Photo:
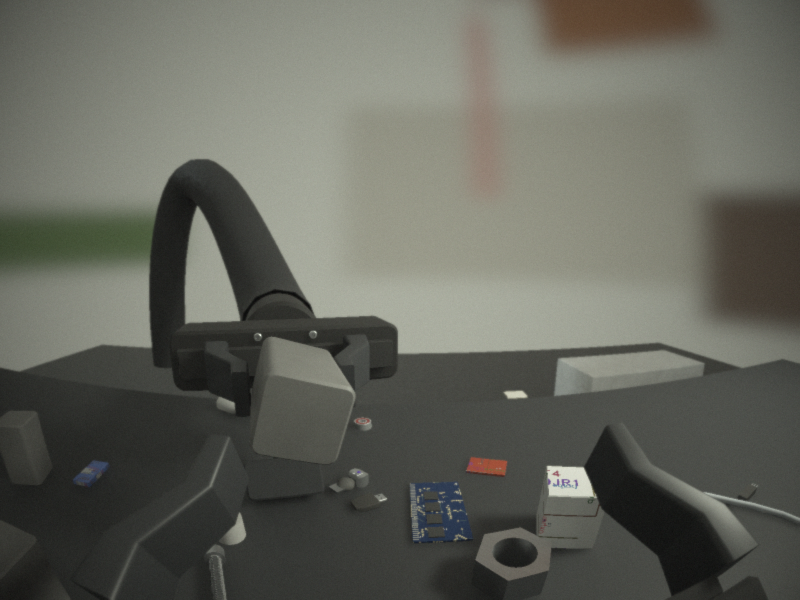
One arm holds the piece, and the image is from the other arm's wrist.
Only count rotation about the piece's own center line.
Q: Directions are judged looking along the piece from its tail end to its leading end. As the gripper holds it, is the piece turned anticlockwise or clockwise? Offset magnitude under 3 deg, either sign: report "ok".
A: Anticlockwise

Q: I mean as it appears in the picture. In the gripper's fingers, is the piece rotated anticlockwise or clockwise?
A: Clockwise

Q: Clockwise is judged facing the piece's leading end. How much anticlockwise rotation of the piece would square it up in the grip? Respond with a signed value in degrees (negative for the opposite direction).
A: 17

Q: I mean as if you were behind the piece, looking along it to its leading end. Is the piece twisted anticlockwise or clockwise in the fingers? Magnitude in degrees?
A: 17 deg anticlockwise
